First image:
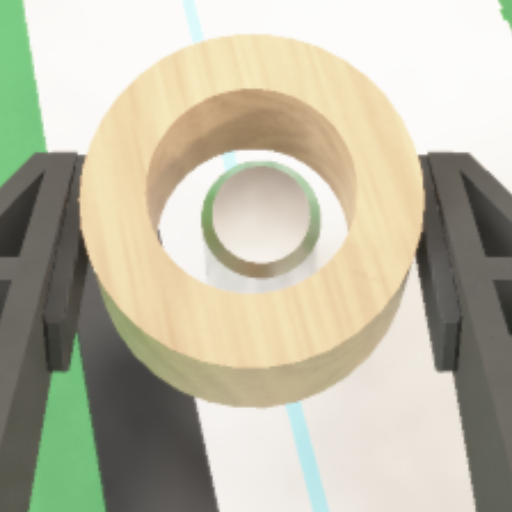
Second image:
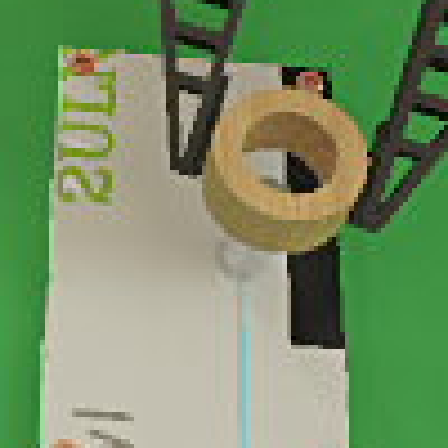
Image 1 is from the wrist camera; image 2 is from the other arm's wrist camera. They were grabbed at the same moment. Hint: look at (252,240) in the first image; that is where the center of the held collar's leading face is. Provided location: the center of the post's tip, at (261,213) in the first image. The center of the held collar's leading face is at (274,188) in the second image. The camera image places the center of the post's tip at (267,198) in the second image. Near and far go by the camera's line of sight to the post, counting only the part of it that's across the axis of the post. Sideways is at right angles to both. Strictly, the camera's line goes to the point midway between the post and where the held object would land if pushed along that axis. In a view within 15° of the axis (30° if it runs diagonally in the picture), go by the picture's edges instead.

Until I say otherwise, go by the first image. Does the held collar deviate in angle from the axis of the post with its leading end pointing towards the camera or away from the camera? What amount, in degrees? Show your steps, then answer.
If it were straight, the held collar would be seen about 19° from end-on
It's seen about 19° from end-on
Its upper end leans 19 - 19 = 0°
Answer: 0 degrees

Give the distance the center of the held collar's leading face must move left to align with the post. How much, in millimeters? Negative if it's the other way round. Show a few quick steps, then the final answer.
Leading end at (252,240), post at (261,213)
Gap along the axis ≈ 0.3 mm
Pushed straight on, it lands at (252,241)
Its miss has a component of 8.2 px left
Scale that way ≈ 9.36 px/mm
Offset = 8.2 / 9.36 = 0.9 mm
Answer: -0.9

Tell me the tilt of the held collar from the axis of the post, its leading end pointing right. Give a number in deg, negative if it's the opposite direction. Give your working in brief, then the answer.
Leading end at (252,240)
10 mm back along its center line: (252,204)
If it were straight, that would be at (252,205)
The difference has a component of 0.6 px left
At about 10.08 px/mm, that's 0.6 / 10.08 = 0.1 mm
Its upper end leans asin(0.1 / 10) = 1° that way, so its leading end points right
Answer: 1

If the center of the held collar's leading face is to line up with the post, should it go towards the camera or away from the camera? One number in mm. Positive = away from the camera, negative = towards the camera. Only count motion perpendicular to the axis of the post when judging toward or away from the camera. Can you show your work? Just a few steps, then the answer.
The first image: leading end at (252,240), post at (261,213)
The second image: leading end at (274,188), post at (267,198)
Let g be the gap along the axis, d the offset away from the first image's camera, and s the offset to the right in the first image
s ≈ -0.9 mm
In the first image it looks -2.7 mm out along the axis: 0.35 g + 0.94 d + 0.01 s = -2.7
In the second image it looks 2.8 mm out along the axis: 0.55 g - 0.83 d - 0.08 s = 2.8
Solving: g = 0.4 mm, d = -3.0 mm
Answer: 3.0

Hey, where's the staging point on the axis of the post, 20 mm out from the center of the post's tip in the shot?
(262,136)

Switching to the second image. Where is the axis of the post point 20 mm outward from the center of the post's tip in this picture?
(288,149)

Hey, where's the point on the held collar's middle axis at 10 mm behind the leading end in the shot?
(285,164)

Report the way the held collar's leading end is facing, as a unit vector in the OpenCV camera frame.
[-0.04, 0.49, 0.87]

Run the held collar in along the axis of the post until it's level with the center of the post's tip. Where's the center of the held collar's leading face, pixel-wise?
(274,189)
